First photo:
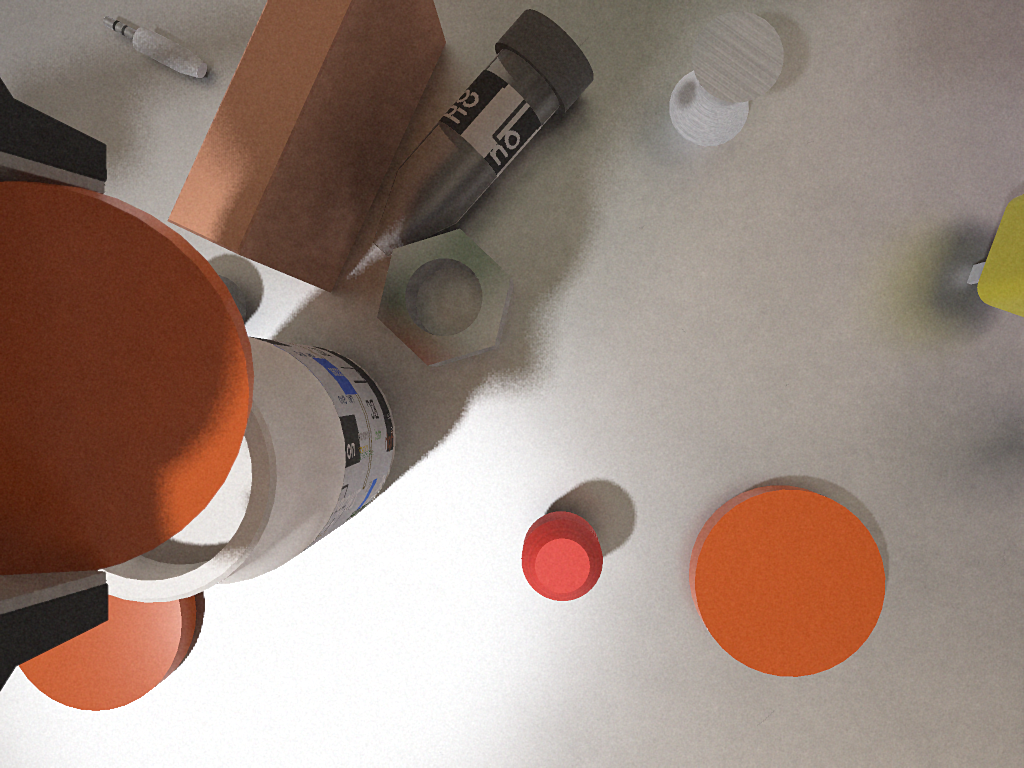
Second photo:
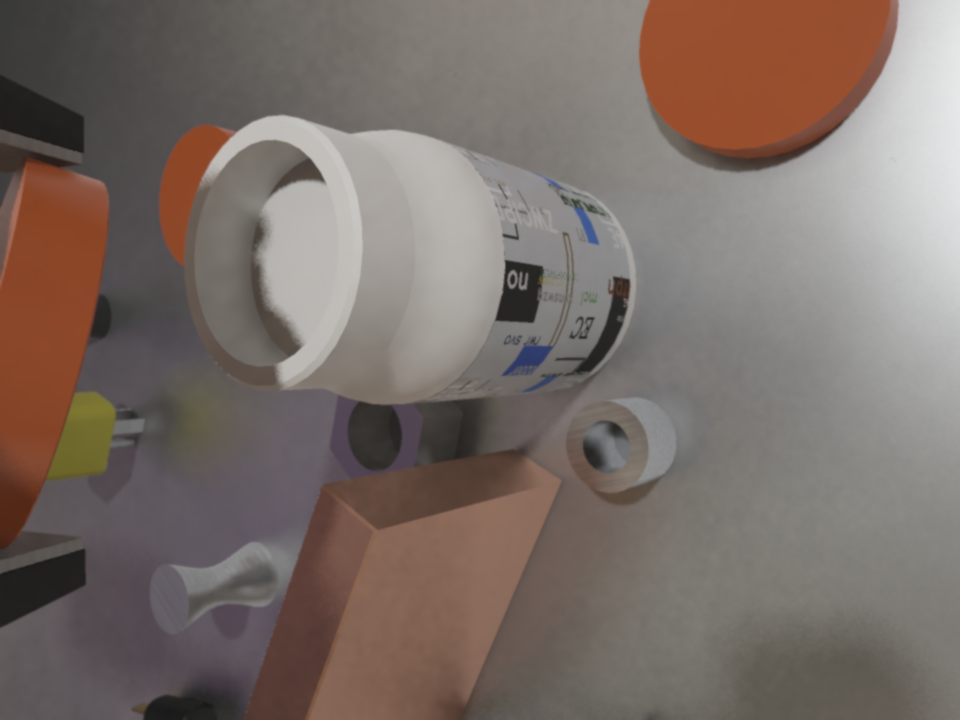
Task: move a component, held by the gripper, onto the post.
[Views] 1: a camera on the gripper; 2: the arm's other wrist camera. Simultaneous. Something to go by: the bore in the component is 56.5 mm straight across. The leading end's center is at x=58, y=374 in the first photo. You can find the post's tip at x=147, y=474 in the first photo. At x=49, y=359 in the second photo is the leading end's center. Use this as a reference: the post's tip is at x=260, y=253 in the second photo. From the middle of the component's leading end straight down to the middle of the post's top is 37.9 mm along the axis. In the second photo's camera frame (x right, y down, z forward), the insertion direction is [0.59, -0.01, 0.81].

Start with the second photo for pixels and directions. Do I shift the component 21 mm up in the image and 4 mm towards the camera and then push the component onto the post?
Not yet. Swing the component's tail end 12° down in the image and 18° towards the camera, pivoting on its leading end. Then make that move, and slide it straight on.
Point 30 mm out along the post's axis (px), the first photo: x=58, y=495
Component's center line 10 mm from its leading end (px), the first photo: x=37, y=389
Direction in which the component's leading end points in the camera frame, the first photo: [-0.24, -0.24, 0.94]
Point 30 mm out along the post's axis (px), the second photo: x=112, y=235
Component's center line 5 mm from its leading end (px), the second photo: x=14, y=352
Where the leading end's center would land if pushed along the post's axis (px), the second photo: x=244, y=357
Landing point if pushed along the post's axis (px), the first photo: x=171, y=376
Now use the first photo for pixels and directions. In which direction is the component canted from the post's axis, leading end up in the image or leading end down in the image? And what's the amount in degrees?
Up, 15°
